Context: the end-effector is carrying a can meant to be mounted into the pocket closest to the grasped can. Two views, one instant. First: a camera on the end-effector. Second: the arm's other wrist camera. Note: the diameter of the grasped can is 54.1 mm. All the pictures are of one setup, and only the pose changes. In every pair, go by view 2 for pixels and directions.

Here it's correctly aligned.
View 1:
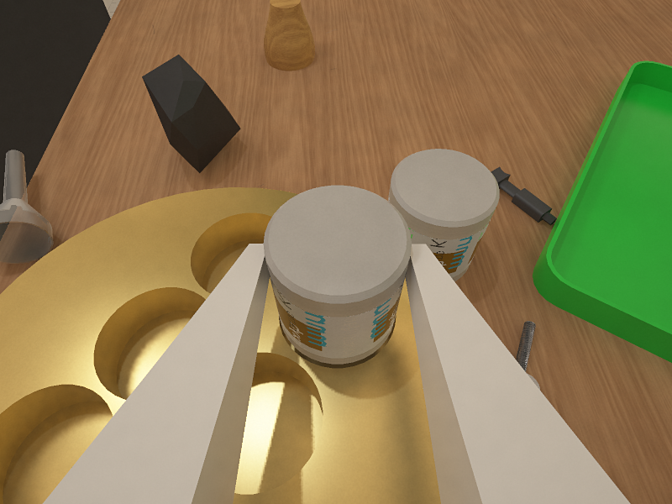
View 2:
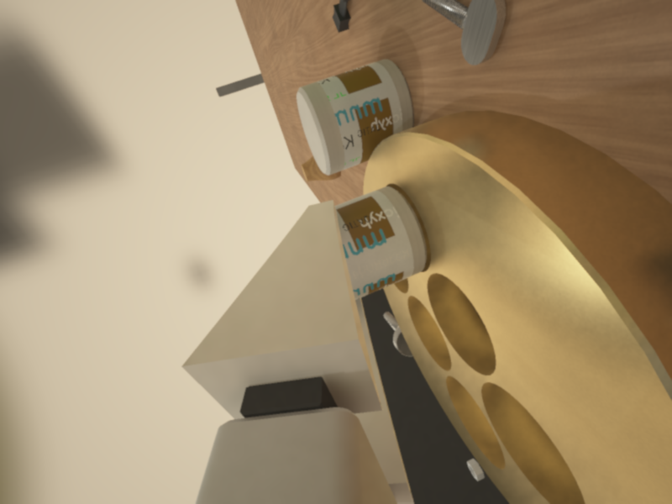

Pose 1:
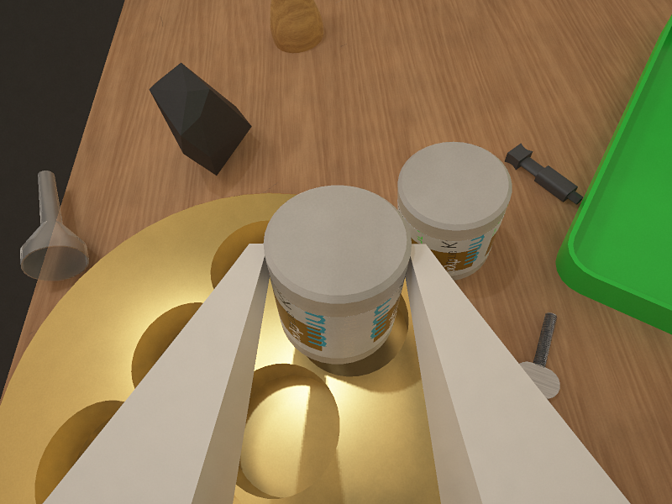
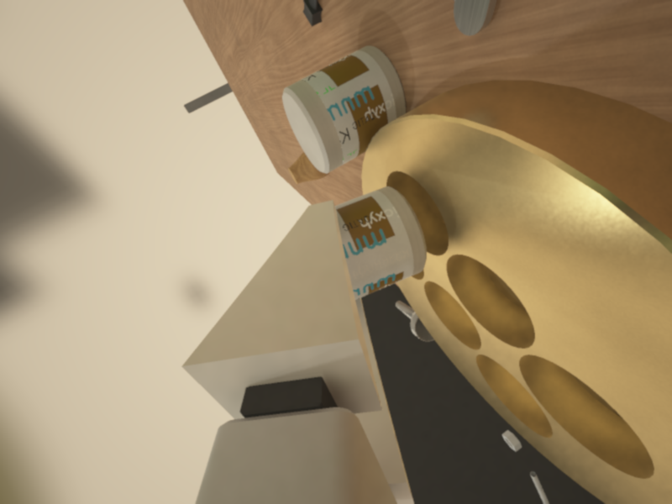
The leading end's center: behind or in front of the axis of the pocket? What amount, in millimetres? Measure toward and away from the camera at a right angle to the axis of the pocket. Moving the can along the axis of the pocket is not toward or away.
4.6 mm behind

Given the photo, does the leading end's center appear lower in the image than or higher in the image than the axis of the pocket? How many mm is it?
3.6 mm lower
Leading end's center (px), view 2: (403, 229)
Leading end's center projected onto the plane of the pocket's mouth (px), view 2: (415, 221)
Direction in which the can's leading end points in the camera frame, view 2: [0.92, -0.37, 0.10]

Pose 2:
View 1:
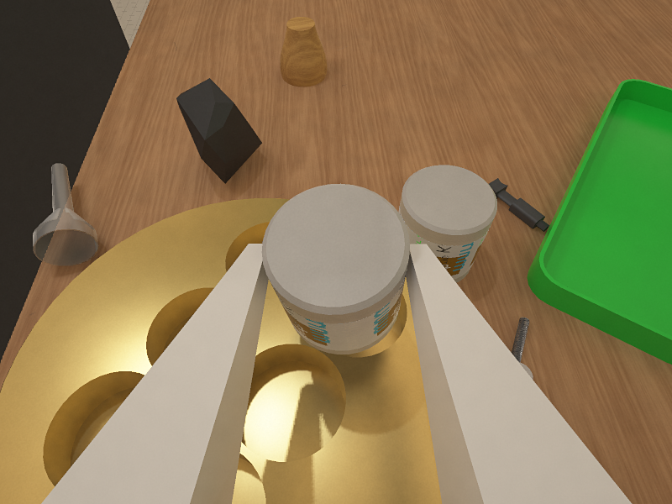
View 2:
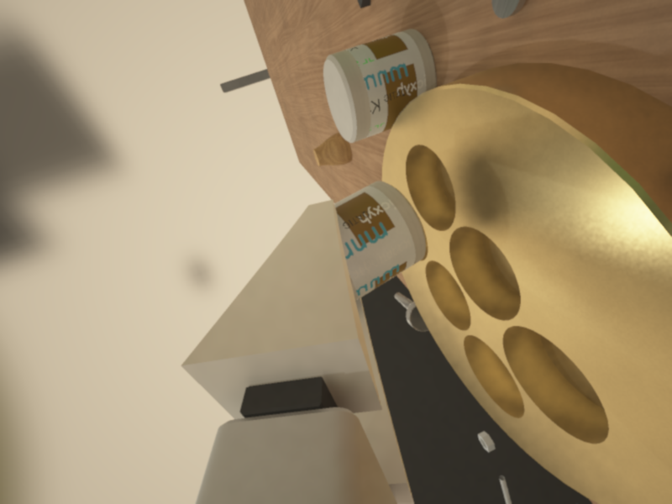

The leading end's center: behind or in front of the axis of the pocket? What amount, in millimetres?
3.9 mm in front

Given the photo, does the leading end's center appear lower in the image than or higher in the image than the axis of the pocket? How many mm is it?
11.1 mm lower
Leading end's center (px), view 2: (398, 220)
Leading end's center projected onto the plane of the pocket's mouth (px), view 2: (436, 205)
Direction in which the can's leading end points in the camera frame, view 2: [0.85, -0.49, 0.18]
